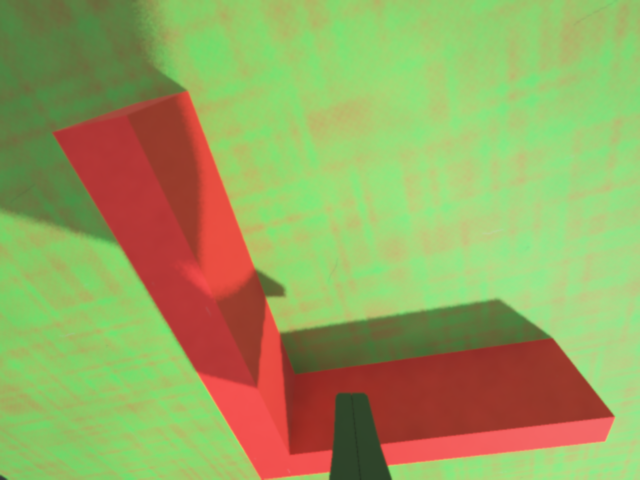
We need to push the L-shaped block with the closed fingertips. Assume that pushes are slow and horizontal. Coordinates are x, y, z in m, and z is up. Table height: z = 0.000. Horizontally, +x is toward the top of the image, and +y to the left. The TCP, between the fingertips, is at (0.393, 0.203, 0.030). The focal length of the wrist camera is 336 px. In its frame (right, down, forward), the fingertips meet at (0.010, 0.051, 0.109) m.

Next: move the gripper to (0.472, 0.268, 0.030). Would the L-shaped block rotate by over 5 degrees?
Yes.
